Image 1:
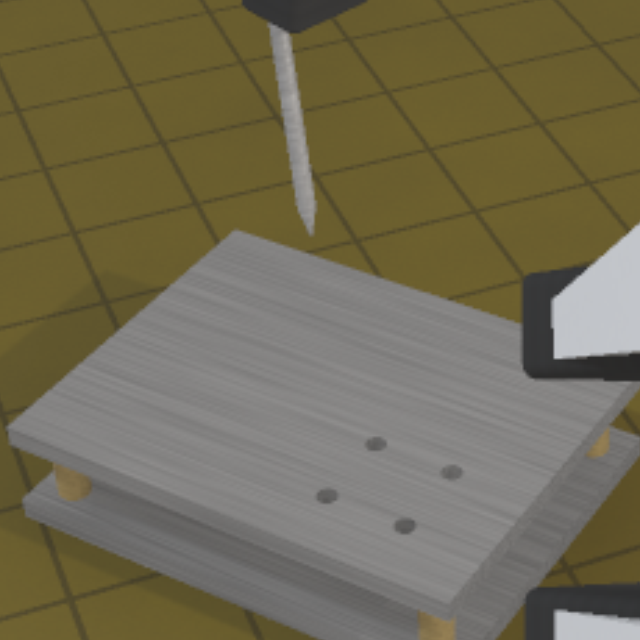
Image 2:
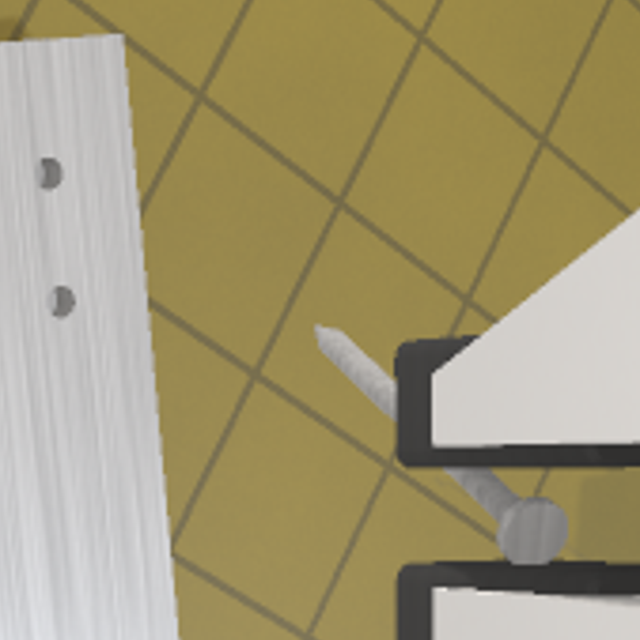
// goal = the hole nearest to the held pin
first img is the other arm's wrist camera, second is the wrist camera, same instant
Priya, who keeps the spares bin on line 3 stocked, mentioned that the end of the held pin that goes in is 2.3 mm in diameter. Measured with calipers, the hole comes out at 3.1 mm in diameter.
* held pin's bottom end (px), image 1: (311, 234)
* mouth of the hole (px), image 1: (327, 496)
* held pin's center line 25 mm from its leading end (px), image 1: (279, 32)
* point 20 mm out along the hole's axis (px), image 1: (317, 382)
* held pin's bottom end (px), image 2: (316, 327)
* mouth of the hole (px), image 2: (61, 302)
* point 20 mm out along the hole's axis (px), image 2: (175, 312)
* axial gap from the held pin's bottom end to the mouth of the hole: 42.7 mm
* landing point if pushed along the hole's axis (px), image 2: (50, 301)
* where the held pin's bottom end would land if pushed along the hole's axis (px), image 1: (332, 491)

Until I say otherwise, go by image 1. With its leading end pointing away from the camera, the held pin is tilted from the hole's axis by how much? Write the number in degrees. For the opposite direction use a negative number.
-21.4

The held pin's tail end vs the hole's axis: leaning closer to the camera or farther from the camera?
farther

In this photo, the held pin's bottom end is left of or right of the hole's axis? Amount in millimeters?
right, 0.8 mm

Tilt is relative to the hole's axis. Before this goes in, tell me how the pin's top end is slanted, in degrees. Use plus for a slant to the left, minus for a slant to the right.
+3.8°

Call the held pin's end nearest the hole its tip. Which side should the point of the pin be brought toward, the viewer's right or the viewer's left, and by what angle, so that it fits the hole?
The viewer's left, 3.8°

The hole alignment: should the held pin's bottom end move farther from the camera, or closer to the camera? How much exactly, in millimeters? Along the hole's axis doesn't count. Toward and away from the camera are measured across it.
closer, 0.8 mm

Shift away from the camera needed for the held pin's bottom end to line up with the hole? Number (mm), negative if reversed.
-0.8
